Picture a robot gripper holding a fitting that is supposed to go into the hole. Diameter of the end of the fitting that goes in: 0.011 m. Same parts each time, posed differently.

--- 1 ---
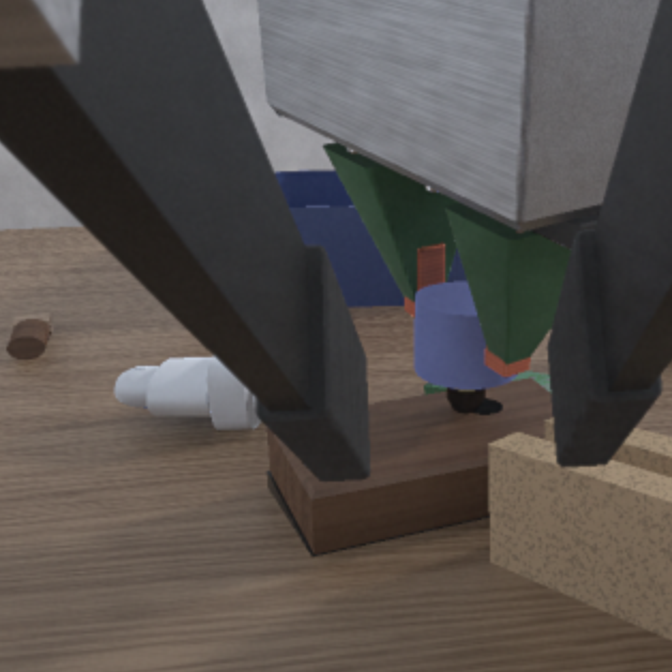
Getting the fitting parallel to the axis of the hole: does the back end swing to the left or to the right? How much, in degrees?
0 deg
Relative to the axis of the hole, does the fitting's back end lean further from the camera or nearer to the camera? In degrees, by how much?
0 deg
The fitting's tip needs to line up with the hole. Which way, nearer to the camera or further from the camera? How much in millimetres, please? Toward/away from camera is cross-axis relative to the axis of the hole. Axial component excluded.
further, 2 mm
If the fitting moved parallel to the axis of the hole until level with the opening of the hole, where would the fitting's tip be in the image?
(465, 408)

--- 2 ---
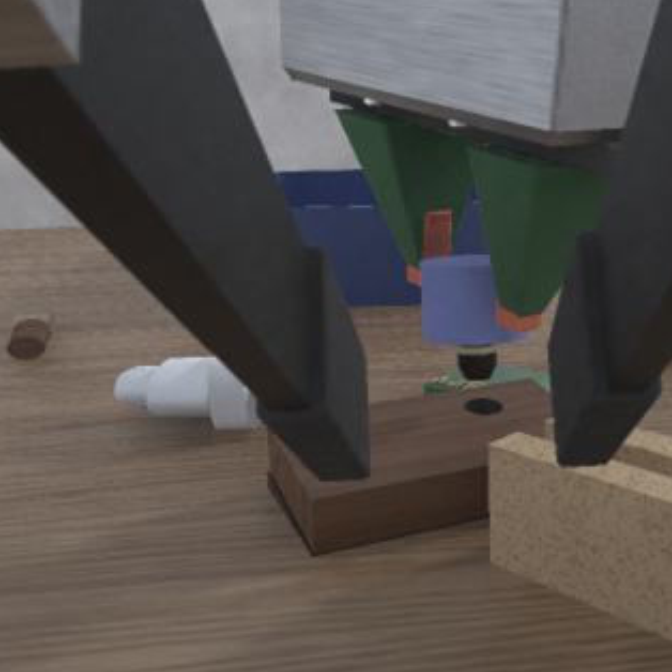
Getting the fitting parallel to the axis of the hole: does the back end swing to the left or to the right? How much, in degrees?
right, 4 deg
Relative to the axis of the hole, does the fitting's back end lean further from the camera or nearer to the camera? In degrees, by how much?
further, 10 deg
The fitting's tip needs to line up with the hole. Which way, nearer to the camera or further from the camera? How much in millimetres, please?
further, 1 mm
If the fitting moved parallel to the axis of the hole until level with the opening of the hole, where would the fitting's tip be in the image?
(476, 408)

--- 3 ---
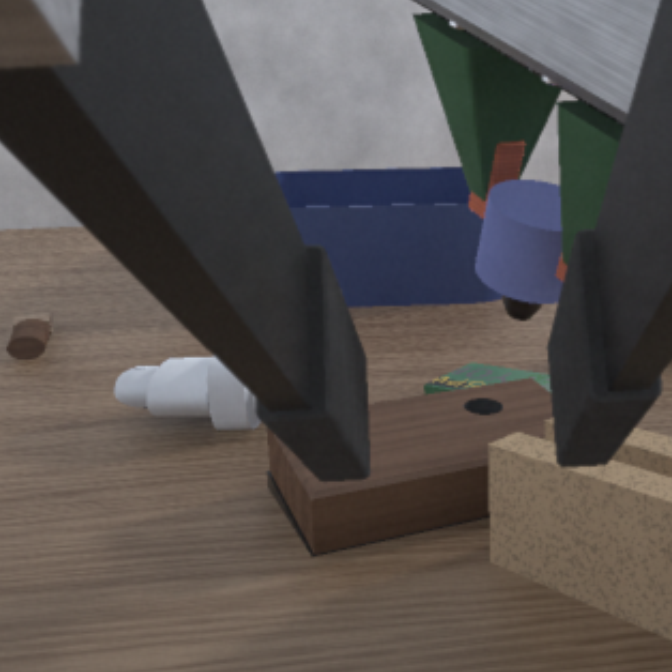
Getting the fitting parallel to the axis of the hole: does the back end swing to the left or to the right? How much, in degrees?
left, 9 deg
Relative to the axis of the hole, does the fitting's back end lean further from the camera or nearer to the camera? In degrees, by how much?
nearer, 12 deg
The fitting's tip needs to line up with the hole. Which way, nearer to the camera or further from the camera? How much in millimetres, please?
nearer, 4 mm
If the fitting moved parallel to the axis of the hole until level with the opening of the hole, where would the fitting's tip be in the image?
(514, 402)

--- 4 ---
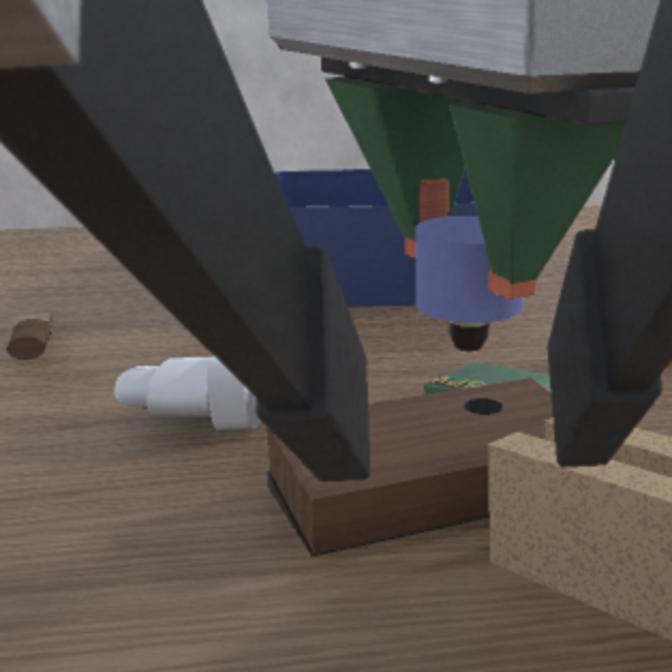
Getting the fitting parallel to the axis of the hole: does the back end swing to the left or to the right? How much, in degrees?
0 deg
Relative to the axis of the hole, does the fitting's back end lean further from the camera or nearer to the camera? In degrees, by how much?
0 deg
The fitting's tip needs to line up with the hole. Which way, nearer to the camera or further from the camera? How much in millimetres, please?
further, 1 mm
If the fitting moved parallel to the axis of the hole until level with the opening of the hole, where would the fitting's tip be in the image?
(466, 407)

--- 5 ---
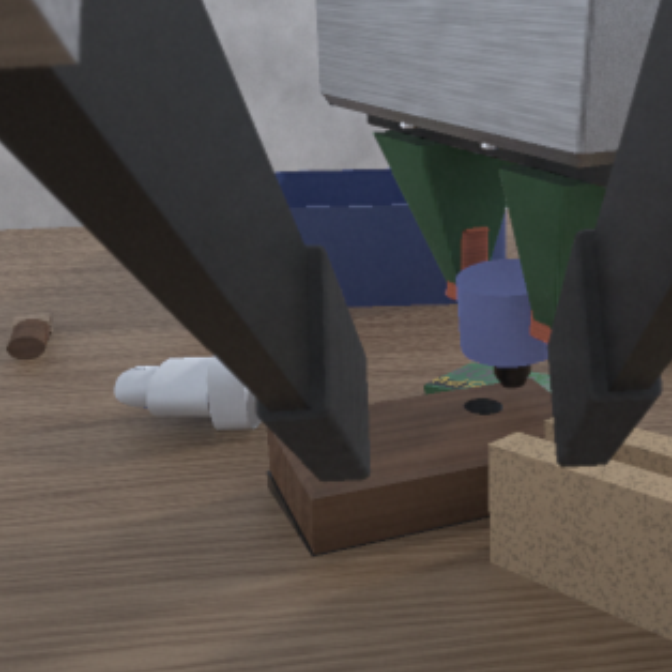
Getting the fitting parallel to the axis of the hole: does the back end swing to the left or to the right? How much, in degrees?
right, 5 deg
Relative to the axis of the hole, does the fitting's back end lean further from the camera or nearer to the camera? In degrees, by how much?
nearer, 4 deg
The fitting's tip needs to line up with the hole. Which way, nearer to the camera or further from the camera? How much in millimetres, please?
nearer, 8 mm
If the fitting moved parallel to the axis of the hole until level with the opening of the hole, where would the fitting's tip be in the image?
(512, 395)

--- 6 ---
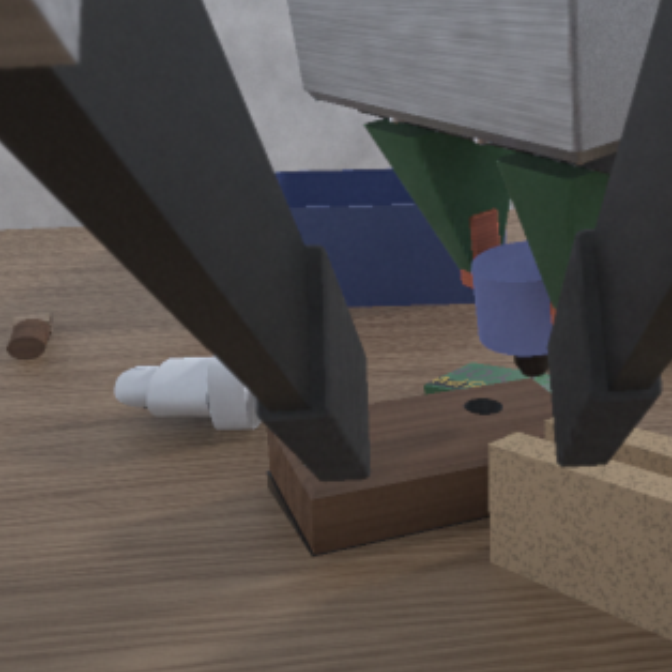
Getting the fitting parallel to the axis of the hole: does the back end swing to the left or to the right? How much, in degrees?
right, 7 deg
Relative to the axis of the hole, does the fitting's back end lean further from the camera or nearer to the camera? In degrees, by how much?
nearer, 6 deg
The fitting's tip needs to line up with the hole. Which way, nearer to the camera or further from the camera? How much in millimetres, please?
0 mm
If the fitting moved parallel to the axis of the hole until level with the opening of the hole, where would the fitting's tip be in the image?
(532, 409)

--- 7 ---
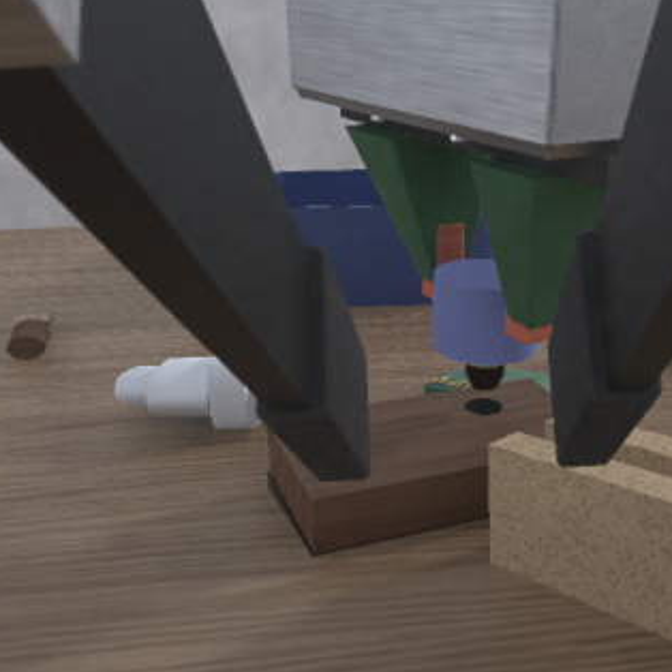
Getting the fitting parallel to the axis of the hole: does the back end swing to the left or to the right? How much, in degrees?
0 deg
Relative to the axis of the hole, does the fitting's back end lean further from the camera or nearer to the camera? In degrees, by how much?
0 deg
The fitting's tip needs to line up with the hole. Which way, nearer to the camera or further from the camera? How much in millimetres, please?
0 mm
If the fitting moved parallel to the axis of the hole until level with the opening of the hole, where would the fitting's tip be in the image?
(483, 406)

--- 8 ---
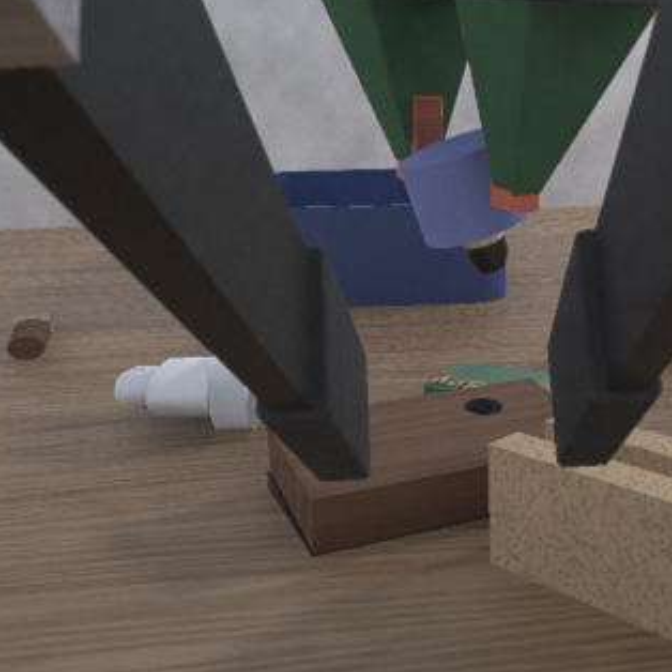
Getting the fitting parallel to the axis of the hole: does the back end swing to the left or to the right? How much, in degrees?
right, 20 deg
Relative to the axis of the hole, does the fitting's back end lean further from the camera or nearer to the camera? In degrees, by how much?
nearer, 2 deg
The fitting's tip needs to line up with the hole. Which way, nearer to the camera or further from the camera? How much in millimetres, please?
further, 1 mm
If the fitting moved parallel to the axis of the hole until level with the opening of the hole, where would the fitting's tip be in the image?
(487, 408)
